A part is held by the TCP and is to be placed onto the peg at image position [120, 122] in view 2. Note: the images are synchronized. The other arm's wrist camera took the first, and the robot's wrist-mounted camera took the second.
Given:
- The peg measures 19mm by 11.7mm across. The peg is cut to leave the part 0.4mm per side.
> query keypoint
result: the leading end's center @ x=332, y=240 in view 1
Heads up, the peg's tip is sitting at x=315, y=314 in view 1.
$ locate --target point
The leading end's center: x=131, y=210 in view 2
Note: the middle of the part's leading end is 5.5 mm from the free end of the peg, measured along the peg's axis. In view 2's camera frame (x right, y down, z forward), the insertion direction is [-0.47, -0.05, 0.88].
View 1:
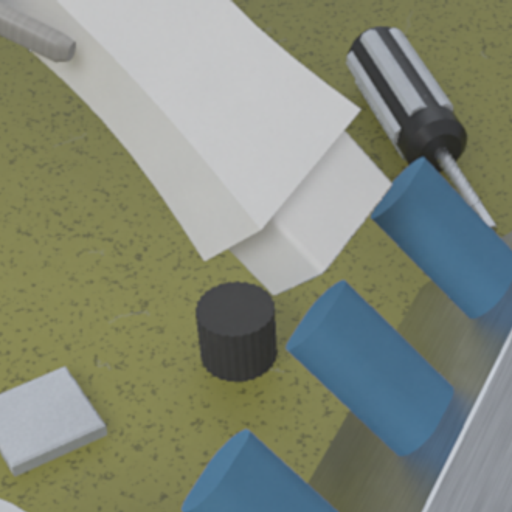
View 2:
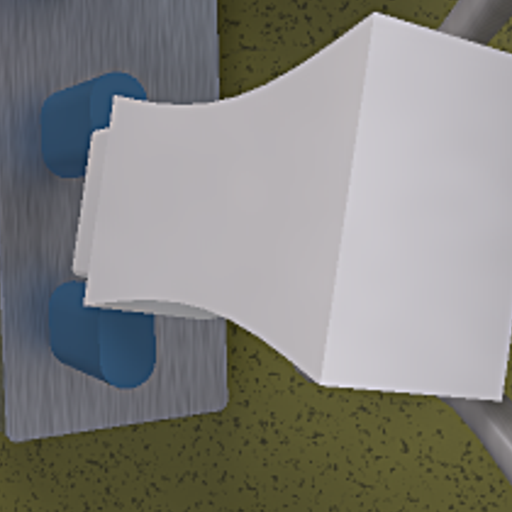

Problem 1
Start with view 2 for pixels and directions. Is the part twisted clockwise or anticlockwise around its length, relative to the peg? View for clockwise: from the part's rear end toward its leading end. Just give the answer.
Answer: Clockwise
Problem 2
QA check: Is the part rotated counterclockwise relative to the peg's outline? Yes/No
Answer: No
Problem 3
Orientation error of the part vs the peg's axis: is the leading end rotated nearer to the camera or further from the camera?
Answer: Further
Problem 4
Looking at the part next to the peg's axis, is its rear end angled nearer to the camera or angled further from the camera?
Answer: Nearer
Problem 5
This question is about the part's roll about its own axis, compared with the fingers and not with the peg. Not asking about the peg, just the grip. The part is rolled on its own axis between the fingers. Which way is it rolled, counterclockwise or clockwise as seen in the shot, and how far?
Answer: Clockwise, 11°
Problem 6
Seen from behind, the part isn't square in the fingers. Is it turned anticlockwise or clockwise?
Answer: clockwise
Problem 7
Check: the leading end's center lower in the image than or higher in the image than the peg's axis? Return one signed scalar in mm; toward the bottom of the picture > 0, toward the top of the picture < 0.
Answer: 16.4
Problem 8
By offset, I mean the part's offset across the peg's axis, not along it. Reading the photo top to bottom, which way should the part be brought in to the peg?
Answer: Toward the top
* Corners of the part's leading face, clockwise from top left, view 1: x=341, y=210, x=394, y=182, x=323, y=274, x=271, y=297
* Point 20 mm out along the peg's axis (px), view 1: x=240, y=241
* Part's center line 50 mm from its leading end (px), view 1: x=152, y=45
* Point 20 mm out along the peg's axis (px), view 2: x=164, y=112
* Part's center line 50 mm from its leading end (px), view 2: x=258, y=213
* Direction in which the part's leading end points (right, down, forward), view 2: [-0.43, -0.06, 0.90]
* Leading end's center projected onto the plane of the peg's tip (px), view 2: x=120, y=210
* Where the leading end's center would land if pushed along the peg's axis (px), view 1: x=352, y=259
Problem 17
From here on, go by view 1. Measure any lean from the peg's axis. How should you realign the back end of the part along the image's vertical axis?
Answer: Tilt it down
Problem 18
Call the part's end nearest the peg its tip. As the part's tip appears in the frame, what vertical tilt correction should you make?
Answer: Tip tilted up
